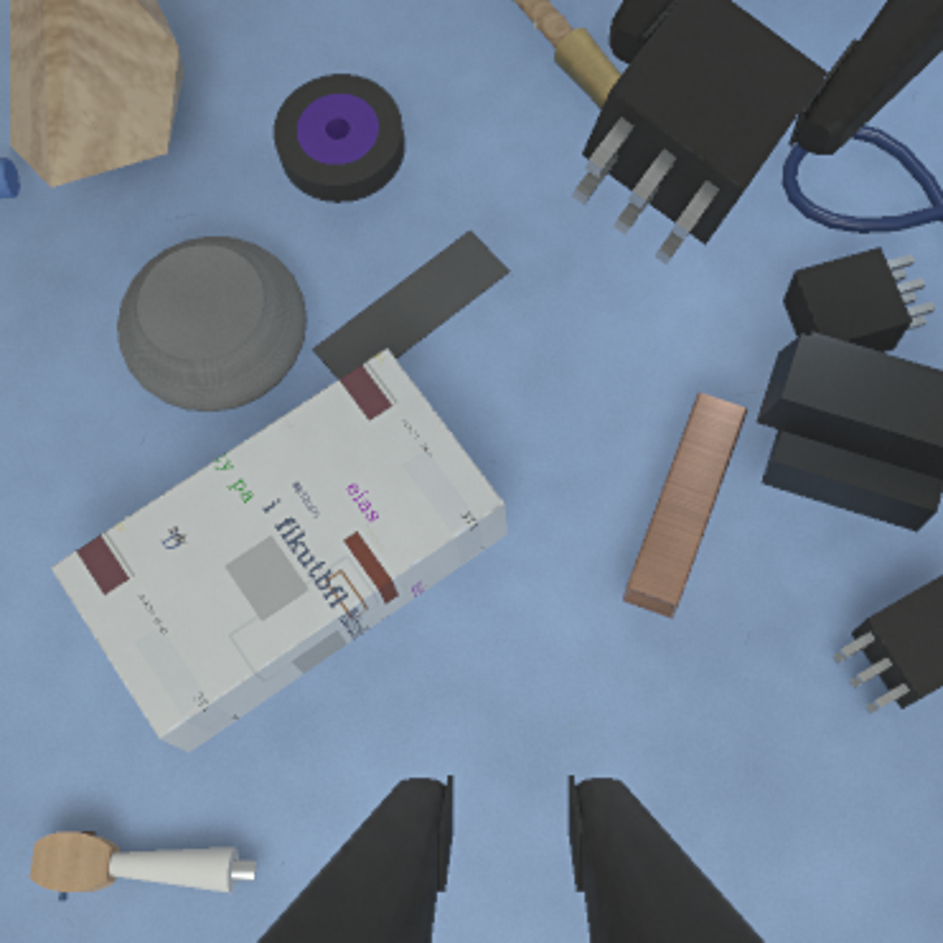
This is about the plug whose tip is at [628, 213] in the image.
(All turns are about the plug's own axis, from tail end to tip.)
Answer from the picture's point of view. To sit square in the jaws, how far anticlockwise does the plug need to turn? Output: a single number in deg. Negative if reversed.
+14.3

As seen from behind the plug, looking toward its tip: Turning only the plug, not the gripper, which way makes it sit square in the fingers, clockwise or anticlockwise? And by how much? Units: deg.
14.3° clockwise

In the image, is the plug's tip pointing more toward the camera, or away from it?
Toward
